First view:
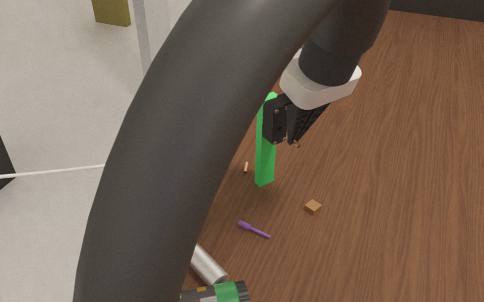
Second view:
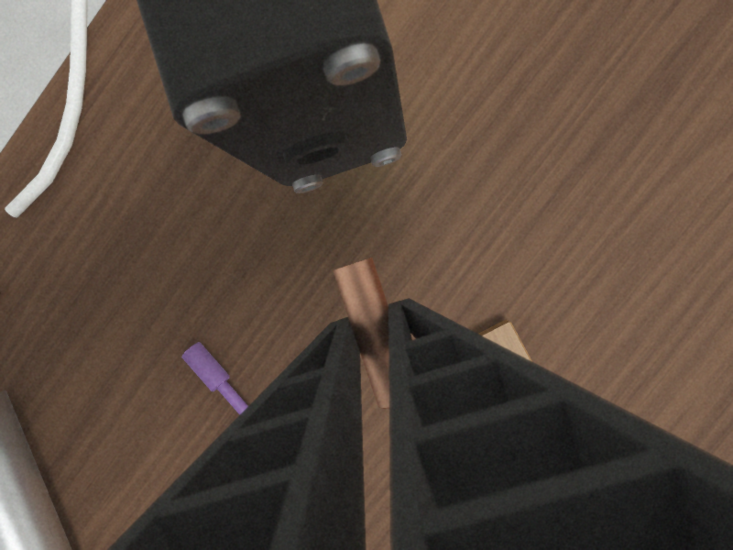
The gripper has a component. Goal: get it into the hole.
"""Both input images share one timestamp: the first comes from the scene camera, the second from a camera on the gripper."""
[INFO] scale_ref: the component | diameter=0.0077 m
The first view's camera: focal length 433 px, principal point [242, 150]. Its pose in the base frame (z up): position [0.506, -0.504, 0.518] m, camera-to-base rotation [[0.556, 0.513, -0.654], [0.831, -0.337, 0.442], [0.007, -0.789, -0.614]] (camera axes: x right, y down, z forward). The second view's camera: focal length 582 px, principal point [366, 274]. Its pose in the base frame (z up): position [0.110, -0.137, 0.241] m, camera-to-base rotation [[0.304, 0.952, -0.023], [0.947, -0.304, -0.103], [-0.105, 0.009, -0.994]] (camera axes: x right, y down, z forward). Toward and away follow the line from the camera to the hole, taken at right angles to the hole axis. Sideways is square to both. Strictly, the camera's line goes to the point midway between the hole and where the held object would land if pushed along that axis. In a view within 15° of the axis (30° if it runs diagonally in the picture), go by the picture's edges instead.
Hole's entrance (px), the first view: [279, 128]
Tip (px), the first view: [287, 136]
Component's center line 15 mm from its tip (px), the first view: [294, 141]
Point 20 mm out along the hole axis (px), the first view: [287, 135]
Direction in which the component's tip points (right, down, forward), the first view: [-0.56, -0.56, 0.61]
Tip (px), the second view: [352, 263]
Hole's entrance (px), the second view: [318, 156]
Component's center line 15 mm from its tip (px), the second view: [378, 340]
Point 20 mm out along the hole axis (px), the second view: [351, 261]
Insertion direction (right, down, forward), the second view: [-0.30, -0.95, 0.02]
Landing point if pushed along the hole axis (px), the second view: [319, 159]
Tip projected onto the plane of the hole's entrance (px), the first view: [279, 130]
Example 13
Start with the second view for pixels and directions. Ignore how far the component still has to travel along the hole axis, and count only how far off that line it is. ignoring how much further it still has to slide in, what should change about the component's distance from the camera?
make it closer
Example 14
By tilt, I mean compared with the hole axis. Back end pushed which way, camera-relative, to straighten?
Toward the camera.
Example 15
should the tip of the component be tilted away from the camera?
yes
